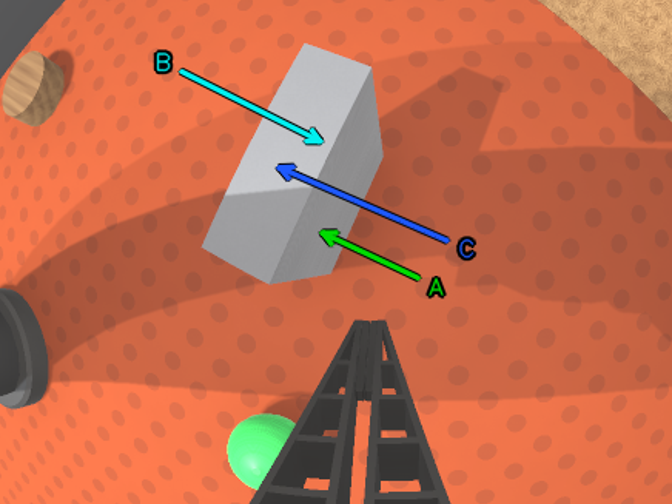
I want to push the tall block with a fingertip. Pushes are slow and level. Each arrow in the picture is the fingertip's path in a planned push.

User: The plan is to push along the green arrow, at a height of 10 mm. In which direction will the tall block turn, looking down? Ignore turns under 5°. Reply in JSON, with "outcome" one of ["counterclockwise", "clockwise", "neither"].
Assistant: {"outcome": "clockwise"}
